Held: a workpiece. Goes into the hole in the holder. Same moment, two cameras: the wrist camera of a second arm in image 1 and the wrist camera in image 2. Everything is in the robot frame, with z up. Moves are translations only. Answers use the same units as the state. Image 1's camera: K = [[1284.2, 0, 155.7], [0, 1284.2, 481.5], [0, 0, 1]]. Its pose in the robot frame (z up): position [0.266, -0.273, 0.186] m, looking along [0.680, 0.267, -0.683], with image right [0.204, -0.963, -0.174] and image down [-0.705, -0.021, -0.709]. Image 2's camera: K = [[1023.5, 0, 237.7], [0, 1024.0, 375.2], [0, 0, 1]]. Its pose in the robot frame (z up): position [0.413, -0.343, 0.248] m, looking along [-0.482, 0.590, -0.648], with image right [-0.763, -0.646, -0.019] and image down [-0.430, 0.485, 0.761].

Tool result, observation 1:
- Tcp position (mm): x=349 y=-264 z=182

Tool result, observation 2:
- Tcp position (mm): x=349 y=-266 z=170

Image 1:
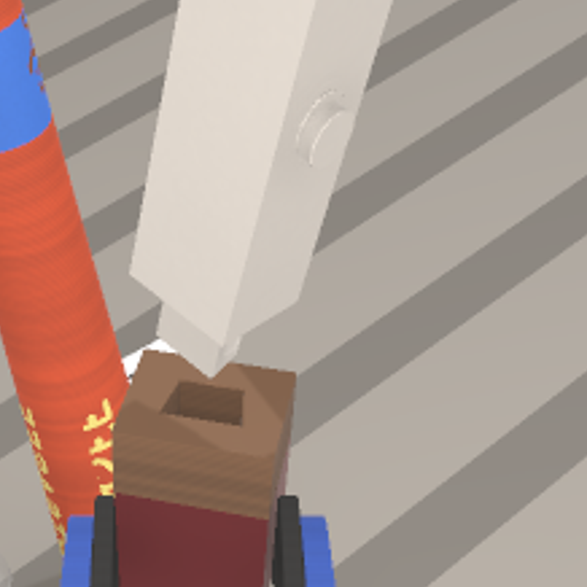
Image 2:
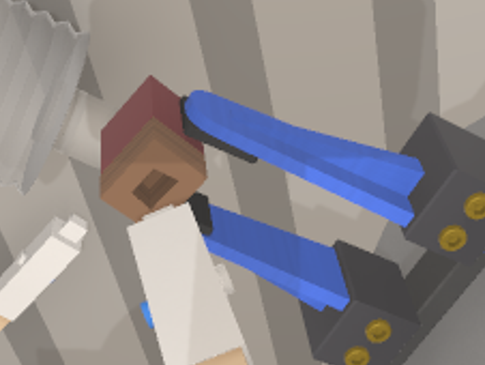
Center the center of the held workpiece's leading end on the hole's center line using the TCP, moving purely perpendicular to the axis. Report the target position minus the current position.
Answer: x=2 y=-1 z=0
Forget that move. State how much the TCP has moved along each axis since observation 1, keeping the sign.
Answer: x=0 y=-2 z=-12
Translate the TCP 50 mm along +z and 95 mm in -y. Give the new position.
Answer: x=349 y=-361 z=220
